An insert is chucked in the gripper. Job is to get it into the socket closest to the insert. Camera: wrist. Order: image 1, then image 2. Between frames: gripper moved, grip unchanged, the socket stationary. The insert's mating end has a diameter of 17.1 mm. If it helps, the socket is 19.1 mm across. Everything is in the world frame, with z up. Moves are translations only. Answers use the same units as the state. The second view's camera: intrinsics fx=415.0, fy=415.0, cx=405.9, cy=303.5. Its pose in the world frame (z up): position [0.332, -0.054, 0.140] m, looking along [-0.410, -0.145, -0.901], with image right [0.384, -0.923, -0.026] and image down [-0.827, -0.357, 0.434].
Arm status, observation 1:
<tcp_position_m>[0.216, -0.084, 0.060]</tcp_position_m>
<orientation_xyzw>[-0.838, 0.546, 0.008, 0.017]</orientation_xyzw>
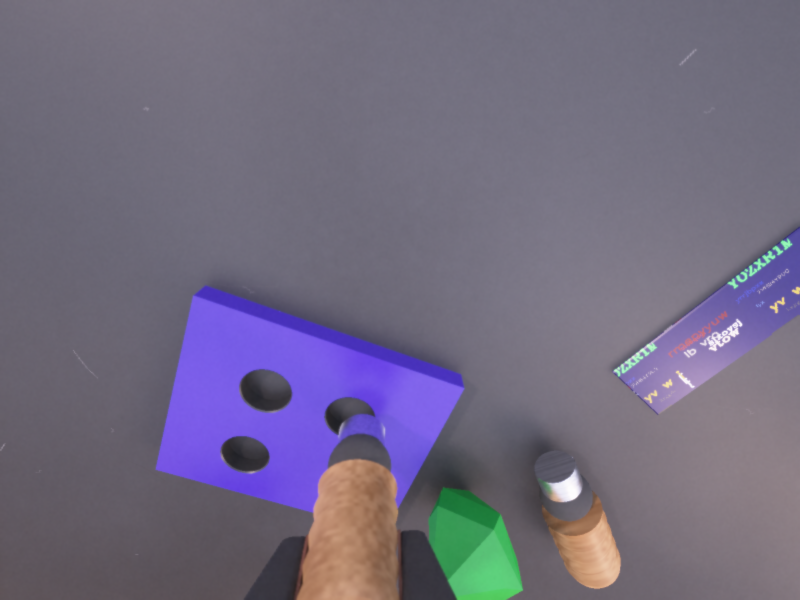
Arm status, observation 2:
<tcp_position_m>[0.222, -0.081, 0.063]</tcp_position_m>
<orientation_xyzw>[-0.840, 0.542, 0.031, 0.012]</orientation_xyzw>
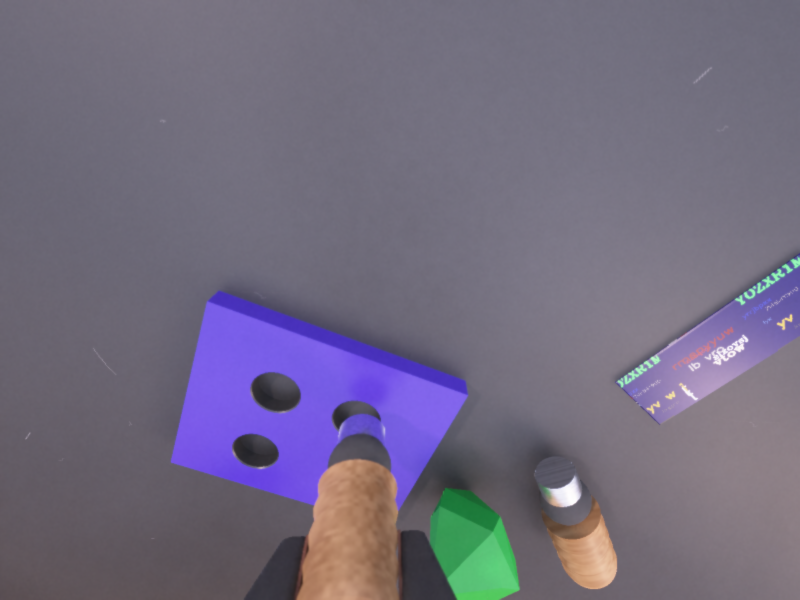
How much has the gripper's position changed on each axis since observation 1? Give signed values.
[0.006, 0.003, 0.003]
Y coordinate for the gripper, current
-0.081
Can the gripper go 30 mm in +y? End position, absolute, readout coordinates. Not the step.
[0.222, -0.051, 0.063]
